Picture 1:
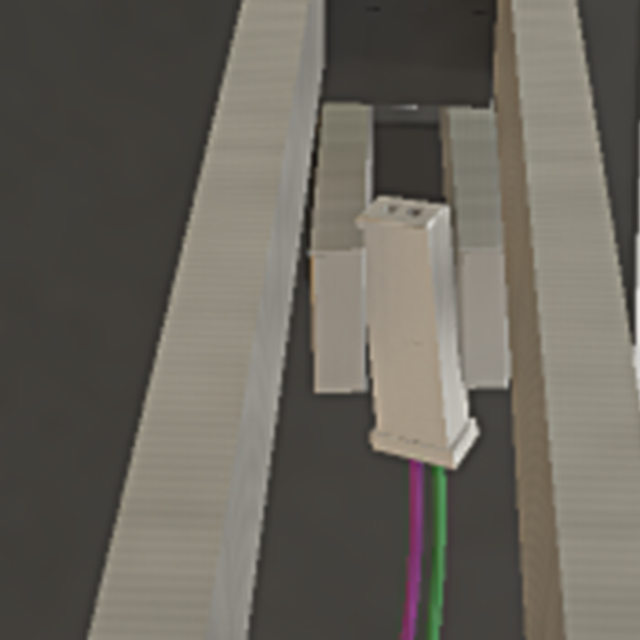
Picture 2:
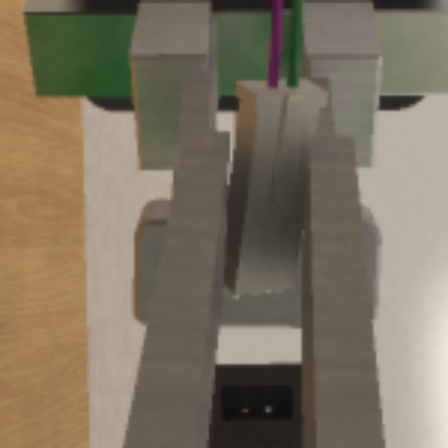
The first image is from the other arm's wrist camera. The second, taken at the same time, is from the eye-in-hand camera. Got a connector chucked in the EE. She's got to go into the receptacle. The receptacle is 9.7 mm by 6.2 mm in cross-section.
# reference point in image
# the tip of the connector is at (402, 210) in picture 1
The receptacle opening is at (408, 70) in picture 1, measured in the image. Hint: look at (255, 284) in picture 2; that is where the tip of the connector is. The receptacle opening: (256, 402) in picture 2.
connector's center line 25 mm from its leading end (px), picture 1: (422, 415)
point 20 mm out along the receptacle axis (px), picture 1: (402, 212)
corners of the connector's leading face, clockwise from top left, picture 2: (217, 278), (275, 271), (293, 290), (234, 298)
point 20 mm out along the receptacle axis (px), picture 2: (255, 283)
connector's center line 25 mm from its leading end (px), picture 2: (279, 111)
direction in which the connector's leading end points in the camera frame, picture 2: [-0.13, 0.97, 0.22]
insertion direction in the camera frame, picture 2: [-0.01, 0.91, 0.42]
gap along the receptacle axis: 12.7 mm
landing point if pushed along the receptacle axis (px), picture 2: (255, 356)
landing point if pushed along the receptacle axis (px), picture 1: (405, 114)
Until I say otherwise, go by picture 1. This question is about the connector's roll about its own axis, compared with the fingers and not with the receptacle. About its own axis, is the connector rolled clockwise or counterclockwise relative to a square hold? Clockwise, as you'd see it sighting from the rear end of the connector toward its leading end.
counterclockwise
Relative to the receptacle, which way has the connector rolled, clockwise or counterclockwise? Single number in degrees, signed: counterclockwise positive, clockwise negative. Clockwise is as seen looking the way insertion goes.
26
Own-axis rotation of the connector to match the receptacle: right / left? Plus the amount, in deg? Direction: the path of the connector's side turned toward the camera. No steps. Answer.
right, 26 degrees
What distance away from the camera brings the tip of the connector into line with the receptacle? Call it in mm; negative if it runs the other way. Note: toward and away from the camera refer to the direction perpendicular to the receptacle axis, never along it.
8.7
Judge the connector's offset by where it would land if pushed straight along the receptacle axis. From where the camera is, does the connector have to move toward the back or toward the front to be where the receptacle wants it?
back
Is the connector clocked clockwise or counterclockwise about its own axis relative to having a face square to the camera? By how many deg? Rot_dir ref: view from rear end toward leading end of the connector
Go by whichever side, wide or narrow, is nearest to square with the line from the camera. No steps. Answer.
counterclockwise, 30 degrees
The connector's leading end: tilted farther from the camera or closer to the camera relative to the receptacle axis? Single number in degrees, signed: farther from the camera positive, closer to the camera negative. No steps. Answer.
12
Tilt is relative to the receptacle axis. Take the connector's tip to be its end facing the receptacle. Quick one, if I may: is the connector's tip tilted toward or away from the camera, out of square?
Away
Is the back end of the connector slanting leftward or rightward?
It slants rightward.
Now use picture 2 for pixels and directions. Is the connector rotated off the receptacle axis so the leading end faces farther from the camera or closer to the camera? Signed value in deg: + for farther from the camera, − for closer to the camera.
-12
